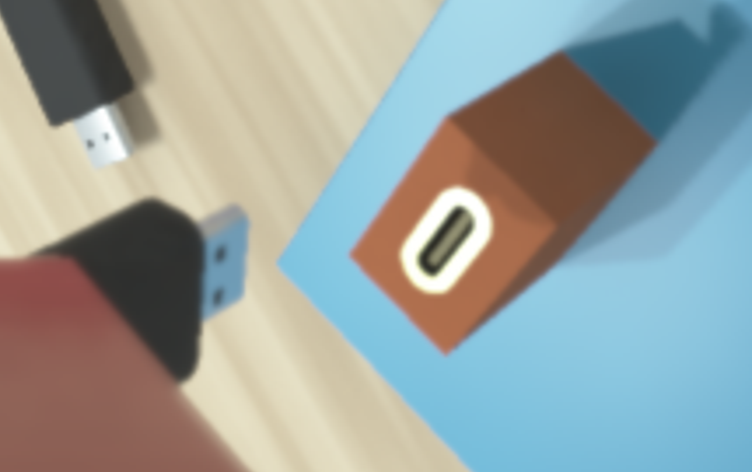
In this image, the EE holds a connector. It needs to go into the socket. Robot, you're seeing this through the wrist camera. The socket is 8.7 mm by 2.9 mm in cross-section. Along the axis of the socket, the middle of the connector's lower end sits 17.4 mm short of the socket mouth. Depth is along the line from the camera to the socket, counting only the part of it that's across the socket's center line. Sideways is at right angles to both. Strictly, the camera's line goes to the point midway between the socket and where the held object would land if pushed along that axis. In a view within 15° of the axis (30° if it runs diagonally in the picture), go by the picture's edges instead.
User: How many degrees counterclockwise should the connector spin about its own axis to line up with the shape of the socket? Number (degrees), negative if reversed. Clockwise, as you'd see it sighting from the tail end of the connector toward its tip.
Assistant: -26
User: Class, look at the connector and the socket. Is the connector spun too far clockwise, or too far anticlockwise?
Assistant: anticlockwise
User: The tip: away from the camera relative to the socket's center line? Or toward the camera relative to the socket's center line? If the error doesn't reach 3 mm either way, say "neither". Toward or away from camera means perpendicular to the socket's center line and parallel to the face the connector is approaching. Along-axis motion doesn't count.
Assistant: neither
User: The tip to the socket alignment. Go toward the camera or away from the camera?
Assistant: Toward
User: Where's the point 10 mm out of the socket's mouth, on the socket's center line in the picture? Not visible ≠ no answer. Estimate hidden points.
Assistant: x=373, y=292
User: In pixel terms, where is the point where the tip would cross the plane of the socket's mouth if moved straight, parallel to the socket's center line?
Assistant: x=374, y=170
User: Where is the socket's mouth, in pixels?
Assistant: x=445, y=241
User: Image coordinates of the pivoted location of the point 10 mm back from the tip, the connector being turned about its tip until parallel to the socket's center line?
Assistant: x=140, y=307
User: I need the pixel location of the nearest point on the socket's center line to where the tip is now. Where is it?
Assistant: x=313, y=333
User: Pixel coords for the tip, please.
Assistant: x=236, y=252
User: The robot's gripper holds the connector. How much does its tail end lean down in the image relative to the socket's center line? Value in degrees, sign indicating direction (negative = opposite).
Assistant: -1
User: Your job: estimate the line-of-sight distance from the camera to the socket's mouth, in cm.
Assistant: 10.8 cm
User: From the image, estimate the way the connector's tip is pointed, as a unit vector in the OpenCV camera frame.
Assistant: [0.69, -0.34, 0.64]
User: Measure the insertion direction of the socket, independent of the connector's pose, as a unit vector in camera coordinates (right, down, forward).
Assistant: [0.69, -0.36, 0.63]
